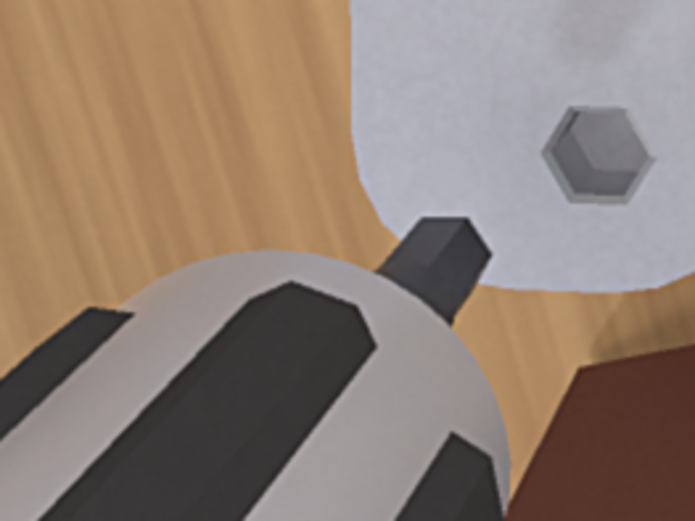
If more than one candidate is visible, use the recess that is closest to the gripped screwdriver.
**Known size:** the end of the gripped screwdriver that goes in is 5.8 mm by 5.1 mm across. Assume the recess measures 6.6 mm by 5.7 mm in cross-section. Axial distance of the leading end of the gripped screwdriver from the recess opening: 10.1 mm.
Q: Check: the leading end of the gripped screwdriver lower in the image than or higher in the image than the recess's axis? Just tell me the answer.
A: lower
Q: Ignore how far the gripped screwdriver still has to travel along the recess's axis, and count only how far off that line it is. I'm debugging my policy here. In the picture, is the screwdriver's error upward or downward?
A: Downward
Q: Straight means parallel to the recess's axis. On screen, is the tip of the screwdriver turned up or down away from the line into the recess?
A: up
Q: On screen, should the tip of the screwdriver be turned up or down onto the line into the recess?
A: down
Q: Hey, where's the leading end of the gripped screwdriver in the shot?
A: [448, 253]
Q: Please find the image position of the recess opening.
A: [598, 155]
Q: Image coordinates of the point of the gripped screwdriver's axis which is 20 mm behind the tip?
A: [359, 368]
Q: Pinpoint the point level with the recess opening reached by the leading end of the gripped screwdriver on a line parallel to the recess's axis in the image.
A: [486, 210]
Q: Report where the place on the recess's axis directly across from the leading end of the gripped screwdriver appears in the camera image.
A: [567, 195]
